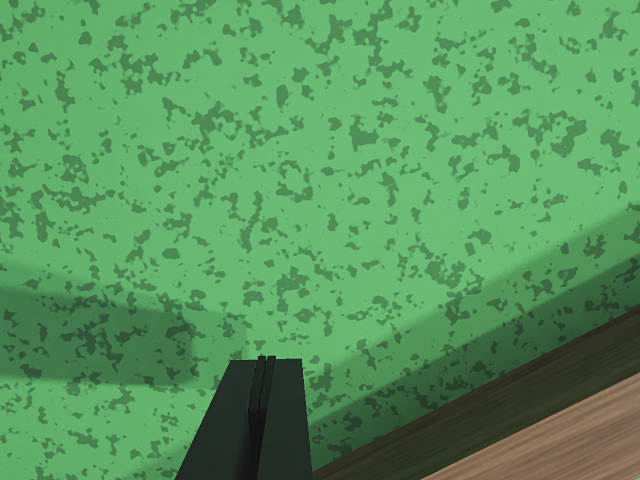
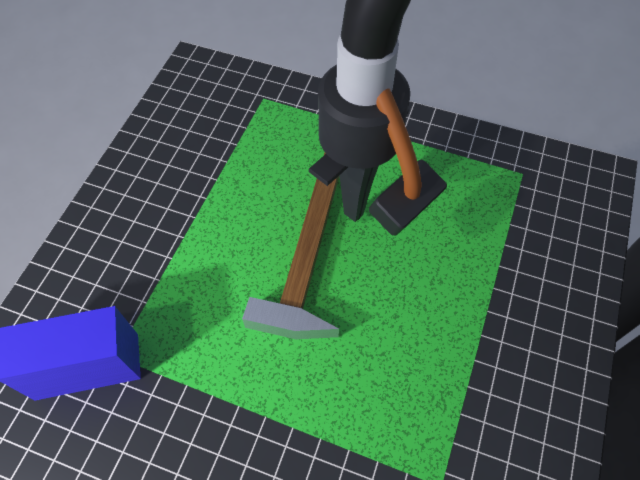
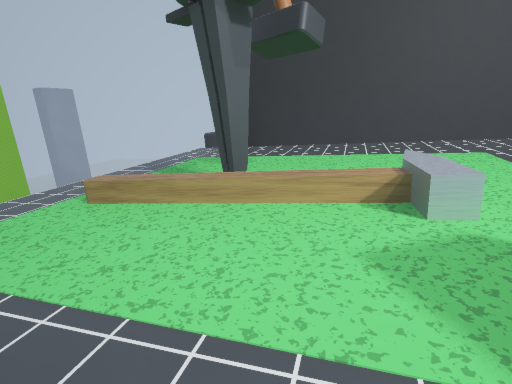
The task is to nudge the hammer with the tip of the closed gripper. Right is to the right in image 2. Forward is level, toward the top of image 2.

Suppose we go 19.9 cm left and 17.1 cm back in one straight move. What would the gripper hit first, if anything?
The hammer
